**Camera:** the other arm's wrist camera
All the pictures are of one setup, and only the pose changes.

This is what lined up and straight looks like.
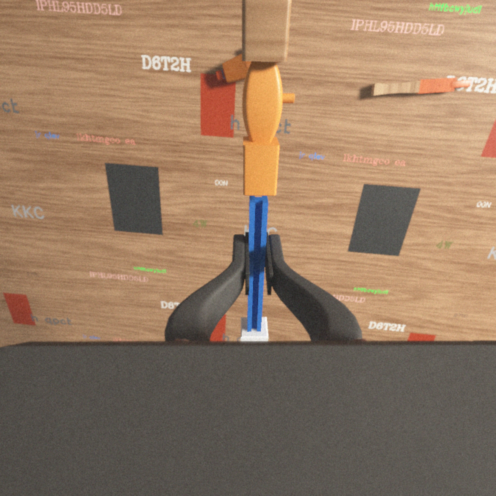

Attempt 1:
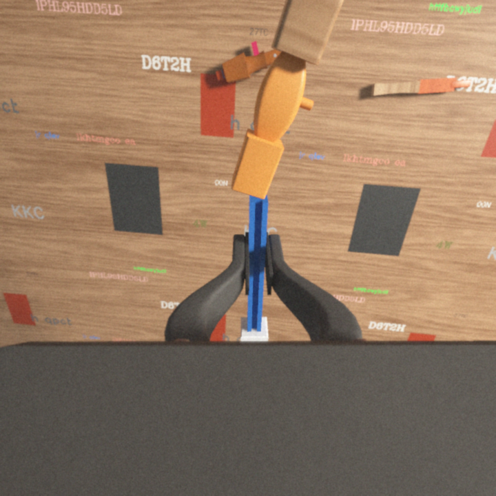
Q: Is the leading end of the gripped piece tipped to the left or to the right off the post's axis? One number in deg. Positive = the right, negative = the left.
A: -18
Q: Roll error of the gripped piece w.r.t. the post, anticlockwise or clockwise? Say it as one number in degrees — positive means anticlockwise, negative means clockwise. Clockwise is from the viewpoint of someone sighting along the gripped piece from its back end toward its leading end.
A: -1
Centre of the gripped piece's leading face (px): (247, 188)
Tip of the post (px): (258, 198)
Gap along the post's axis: 6 mm

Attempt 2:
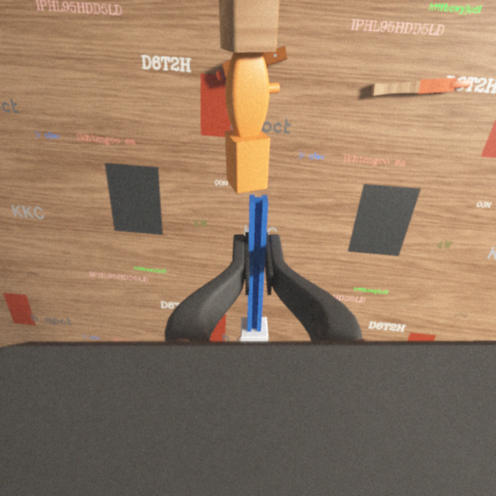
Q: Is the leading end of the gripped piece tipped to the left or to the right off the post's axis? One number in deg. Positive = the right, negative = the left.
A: 0
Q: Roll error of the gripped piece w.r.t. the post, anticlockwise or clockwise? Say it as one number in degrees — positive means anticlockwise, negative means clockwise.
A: 20
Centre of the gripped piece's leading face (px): (246, 184)
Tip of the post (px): (258, 198)
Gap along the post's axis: 6 mm

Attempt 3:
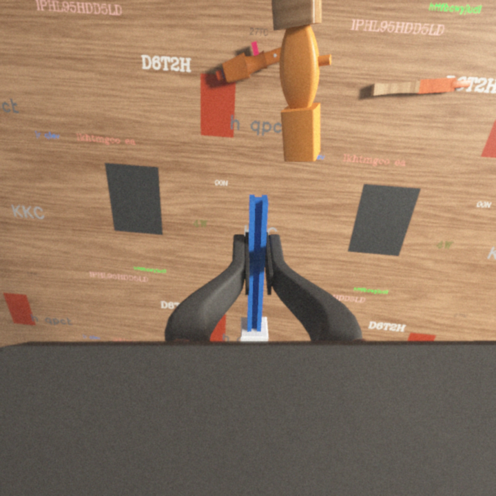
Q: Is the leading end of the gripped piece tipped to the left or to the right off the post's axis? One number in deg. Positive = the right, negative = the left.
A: 9
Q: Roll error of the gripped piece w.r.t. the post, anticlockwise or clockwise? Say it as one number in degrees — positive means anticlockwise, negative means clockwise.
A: -21
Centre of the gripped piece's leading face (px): (302, 156)
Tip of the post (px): (258, 198)
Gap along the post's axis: 12 mm

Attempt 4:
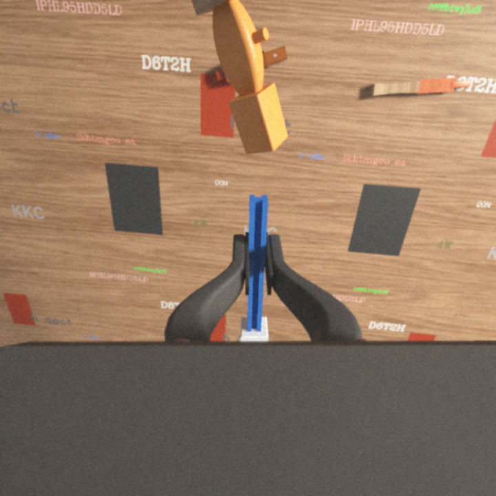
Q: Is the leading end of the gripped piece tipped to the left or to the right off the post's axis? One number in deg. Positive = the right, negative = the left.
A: 19
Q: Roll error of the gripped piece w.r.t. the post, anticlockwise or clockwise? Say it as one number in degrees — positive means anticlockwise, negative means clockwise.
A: -32
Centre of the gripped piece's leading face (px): (267, 145)
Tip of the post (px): (258, 198)
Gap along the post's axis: 18 mm

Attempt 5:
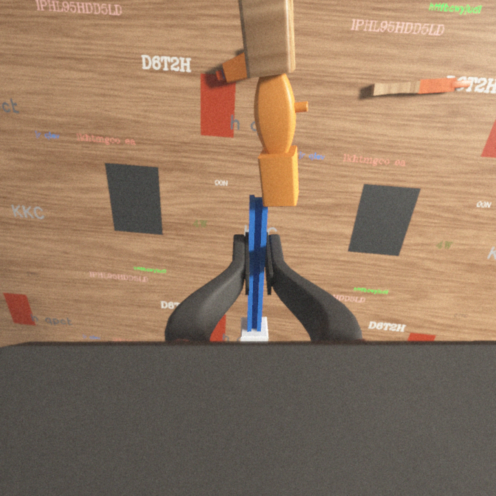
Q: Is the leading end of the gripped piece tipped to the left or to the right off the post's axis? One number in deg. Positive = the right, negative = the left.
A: 8
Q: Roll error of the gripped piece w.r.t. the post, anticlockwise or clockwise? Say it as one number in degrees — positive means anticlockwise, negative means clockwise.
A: -13
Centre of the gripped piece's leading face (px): (281, 199)
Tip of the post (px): (258, 198)
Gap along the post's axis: 1 mm

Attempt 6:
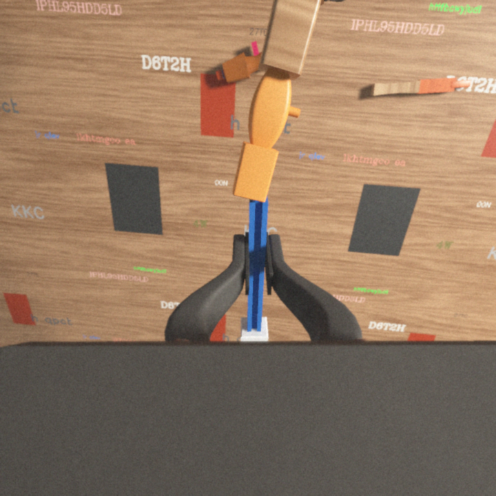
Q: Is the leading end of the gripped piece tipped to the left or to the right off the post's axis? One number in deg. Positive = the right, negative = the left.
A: -13
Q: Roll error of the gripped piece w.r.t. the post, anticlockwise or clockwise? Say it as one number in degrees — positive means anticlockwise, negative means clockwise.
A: 1
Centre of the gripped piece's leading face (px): (248, 195)
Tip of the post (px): (258, 198)
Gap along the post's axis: 2 mm

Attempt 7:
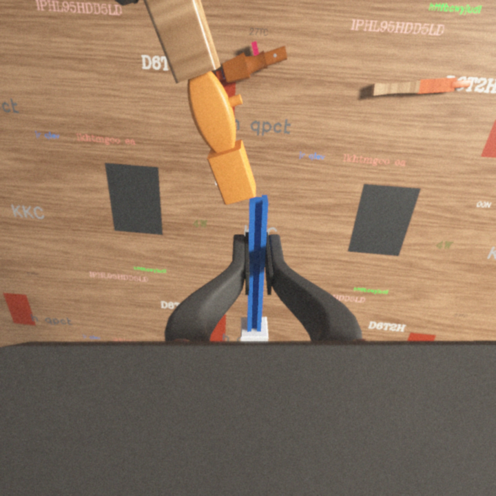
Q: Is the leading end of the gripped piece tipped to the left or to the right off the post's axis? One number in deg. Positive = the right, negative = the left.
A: 18
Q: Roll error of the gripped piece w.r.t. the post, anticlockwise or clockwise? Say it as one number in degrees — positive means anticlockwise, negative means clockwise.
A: -1
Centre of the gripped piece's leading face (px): (240, 194)
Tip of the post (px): (258, 198)
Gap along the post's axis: 2 mm
